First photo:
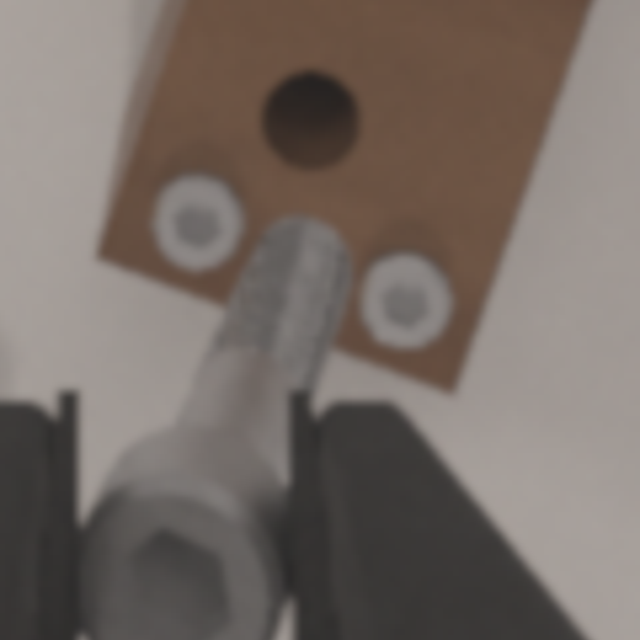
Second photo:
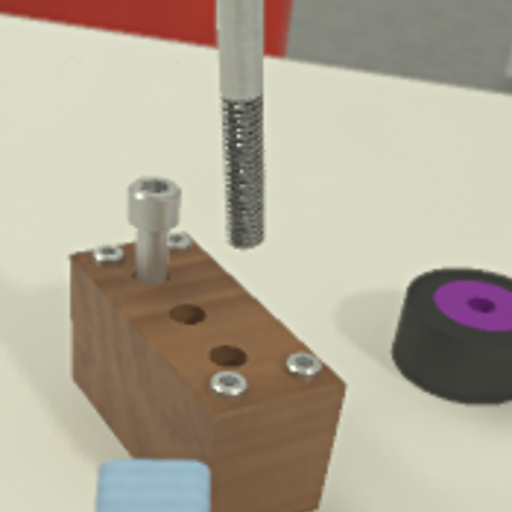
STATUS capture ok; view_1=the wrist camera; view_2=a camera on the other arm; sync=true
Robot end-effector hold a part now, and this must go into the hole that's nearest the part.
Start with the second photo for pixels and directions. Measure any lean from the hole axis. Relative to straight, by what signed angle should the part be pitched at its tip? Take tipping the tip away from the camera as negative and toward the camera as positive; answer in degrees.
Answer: +4°
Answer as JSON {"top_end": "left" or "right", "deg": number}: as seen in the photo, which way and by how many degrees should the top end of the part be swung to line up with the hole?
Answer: {"top_end": "right", "deg": 8}
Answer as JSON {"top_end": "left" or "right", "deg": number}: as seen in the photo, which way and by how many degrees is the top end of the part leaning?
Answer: {"top_end": "left", "deg": 8}
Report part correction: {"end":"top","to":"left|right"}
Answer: {"end":"top","to":"right"}
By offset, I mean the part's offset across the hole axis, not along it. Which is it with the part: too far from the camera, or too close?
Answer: Too close to the camera, 1 mm.
